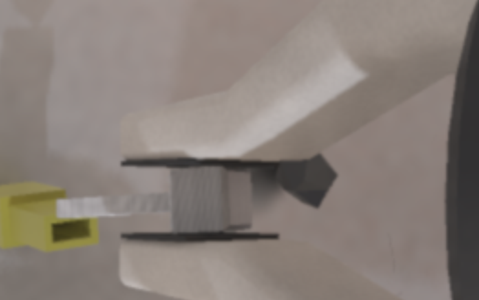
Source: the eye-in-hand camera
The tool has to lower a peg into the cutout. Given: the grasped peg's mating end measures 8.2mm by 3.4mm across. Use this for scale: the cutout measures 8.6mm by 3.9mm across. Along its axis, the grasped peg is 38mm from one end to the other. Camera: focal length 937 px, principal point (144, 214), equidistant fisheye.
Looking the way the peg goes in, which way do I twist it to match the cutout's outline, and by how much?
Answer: Counterclockwise, 8°

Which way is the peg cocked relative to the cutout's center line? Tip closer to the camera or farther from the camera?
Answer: Closer

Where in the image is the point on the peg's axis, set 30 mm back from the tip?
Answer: (201, 200)

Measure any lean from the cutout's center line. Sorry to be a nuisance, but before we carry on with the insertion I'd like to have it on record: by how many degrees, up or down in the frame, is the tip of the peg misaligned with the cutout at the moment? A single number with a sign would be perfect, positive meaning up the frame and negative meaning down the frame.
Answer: -16°

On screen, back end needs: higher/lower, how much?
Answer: Lower, 16°

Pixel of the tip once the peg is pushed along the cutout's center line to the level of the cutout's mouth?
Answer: (63, 207)

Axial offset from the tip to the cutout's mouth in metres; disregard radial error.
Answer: 0.0023 m

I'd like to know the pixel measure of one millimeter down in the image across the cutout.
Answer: 4.9

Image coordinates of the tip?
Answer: (68, 208)

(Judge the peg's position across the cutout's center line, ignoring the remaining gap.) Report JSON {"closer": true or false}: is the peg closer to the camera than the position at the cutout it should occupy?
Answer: {"closer": true}

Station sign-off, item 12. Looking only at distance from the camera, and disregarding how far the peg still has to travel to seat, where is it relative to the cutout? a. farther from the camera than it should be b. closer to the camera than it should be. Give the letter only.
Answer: b

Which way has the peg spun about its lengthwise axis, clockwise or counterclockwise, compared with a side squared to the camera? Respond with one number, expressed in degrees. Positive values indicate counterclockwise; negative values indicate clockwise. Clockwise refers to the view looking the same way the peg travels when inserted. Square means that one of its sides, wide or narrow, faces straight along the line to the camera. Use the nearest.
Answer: -2

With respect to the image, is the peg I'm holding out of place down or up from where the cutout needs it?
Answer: up

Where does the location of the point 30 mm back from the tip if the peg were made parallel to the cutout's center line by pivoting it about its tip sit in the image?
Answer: (143, 228)

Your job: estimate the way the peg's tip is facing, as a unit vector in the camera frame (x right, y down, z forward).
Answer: [-0.86, 0.05, 0.51]

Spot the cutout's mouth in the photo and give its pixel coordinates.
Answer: (71, 230)
